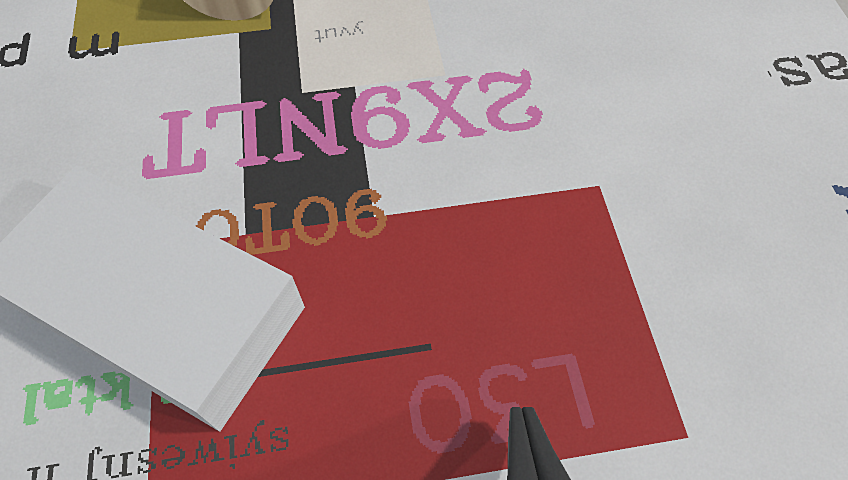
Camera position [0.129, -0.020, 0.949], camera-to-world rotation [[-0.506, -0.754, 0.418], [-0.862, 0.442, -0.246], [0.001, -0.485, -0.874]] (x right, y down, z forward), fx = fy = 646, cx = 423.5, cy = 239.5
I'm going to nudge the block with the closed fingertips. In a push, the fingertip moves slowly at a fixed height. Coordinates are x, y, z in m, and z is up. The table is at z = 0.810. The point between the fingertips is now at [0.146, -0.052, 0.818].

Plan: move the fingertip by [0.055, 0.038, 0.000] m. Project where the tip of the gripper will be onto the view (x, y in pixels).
[238, 292]

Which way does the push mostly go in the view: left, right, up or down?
left

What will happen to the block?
It slides, and turns counterclockwise by about 5° (seen from above).

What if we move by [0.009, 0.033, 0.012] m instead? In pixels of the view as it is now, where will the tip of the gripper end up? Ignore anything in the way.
[347, 456]
